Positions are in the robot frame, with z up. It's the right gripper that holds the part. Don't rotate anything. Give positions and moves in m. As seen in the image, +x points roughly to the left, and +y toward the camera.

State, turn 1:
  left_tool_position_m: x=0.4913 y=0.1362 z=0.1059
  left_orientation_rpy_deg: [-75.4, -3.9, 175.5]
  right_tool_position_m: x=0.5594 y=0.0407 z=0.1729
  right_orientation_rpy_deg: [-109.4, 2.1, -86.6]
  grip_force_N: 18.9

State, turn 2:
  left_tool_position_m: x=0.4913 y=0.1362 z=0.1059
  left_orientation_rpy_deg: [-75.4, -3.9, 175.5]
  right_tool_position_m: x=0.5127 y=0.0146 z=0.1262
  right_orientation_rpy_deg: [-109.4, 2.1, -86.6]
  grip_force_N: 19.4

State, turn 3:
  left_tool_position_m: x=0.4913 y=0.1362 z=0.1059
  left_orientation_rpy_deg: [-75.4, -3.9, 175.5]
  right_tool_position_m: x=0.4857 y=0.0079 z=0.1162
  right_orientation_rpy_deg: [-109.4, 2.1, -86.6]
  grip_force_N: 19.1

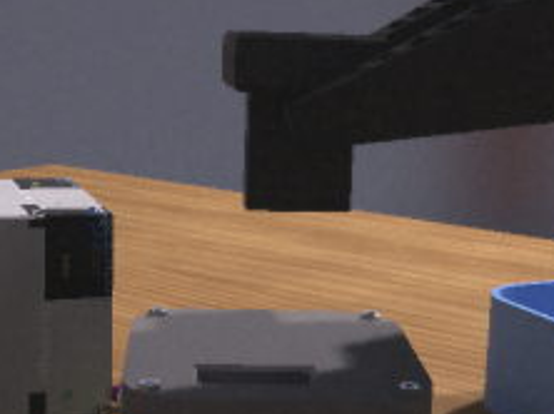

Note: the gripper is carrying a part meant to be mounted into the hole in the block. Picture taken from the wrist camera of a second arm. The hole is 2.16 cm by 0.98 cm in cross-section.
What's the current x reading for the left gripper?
0.4913
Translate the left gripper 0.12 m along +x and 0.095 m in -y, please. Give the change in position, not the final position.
x=0.1200 y=-0.0950 z=0.0000
